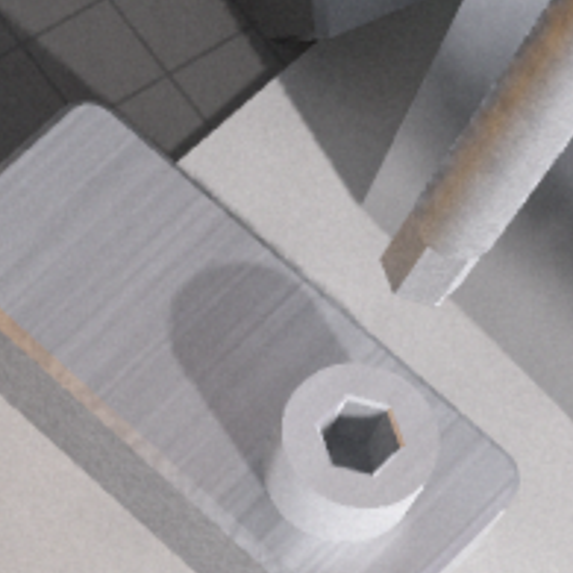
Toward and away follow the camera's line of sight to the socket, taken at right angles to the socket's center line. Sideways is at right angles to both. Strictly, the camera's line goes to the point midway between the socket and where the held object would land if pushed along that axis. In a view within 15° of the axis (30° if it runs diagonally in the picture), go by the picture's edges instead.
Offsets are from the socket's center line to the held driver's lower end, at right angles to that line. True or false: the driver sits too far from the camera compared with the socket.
True
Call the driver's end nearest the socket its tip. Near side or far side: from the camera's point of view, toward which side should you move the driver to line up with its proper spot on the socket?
Near side
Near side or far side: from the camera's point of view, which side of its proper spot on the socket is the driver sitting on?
Far side
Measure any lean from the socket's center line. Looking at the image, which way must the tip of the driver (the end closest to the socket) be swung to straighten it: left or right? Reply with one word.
right
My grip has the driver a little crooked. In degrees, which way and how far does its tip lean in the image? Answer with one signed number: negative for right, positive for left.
3.4°
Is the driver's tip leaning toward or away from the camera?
It's leaning toward the camera.
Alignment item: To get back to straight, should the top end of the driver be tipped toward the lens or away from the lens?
The top end should be tipped 5.4° toward the lens.
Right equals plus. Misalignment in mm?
-3.0 mm
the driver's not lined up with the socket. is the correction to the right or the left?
to the right
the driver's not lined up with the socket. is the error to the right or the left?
to the left
